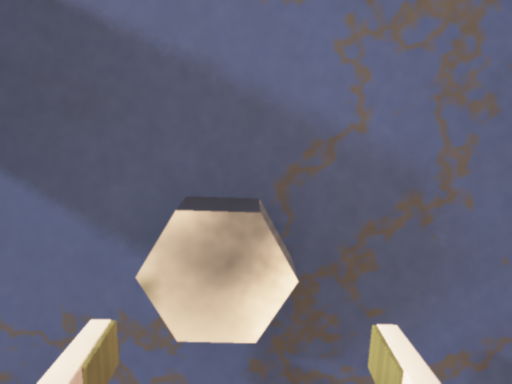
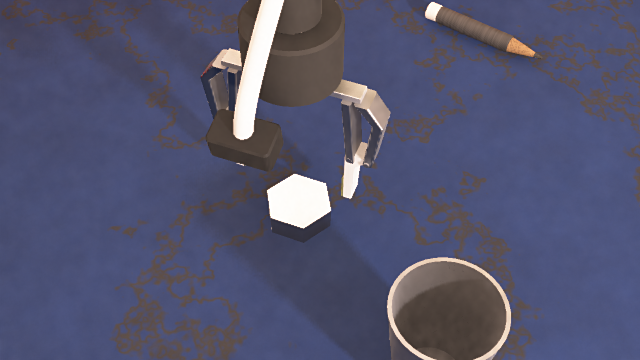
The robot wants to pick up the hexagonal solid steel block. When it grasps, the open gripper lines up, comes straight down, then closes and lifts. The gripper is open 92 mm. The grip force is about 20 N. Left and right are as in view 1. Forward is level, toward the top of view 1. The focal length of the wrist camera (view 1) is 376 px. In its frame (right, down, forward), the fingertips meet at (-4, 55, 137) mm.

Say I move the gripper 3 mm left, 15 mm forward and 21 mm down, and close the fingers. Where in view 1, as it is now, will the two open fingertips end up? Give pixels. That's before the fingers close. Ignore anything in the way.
(125, 276) and (348, 281)

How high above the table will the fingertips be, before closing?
10 mm

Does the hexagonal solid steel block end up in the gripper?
Yes

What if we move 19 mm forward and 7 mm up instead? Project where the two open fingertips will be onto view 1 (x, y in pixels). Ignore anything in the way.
(106, 302) and (379, 307)

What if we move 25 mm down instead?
(138, 306) and (351, 310)

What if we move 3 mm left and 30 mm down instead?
(133, 301) and (341, 305)
